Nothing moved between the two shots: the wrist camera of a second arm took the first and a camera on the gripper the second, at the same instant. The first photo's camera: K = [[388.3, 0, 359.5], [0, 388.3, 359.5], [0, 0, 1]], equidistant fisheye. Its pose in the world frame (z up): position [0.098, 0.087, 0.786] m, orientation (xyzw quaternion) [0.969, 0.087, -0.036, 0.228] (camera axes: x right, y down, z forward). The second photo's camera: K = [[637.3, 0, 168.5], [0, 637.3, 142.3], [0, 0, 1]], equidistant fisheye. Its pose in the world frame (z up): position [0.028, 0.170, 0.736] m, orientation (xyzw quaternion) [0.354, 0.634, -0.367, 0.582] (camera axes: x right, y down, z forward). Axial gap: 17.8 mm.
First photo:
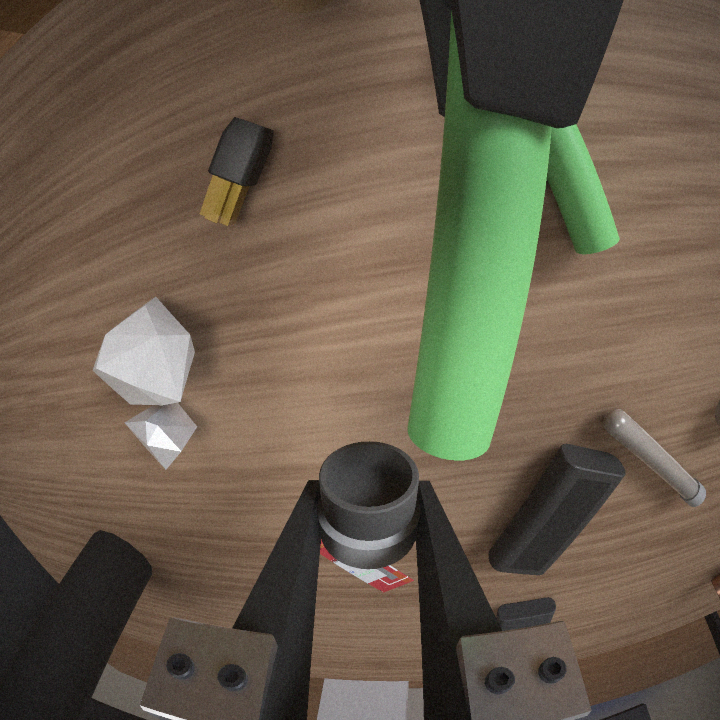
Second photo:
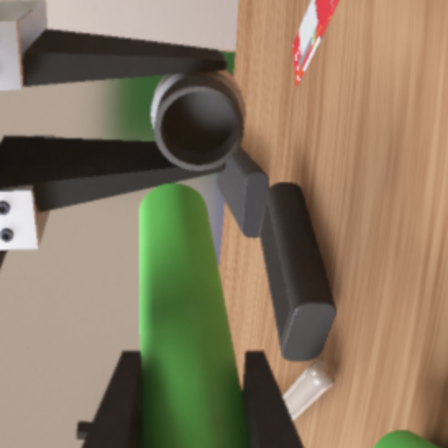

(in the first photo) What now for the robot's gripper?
Swing the held part's tail end 4° to the left and 5° toward the viewer, pivoting on its leading end. Move the held part 16 mm to the left and 4 mm away from the viewer. Then guide it straight in.
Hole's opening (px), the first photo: [369, 473]
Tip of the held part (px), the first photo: [449, 433]
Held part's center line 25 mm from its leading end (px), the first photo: [474, 309]
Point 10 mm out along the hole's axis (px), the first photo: [369, 441]
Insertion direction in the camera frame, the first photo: [0.01, 0.87, 0.50]
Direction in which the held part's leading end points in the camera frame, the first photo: [-0.07, 0.90, 0.43]
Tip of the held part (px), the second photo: [173, 213]
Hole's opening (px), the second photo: [199, 129]
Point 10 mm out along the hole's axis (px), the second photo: [199, 142]
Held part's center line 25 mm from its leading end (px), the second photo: [179, 273]
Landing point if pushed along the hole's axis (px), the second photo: [175, 184]
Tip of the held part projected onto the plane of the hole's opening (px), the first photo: [438, 493]

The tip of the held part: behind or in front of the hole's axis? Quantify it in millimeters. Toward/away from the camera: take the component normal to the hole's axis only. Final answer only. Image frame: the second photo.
Behind, 16 mm

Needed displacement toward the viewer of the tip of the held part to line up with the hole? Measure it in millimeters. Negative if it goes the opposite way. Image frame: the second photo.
+16

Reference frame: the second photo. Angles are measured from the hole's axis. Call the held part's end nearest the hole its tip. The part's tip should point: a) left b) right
b

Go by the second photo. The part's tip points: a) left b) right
a
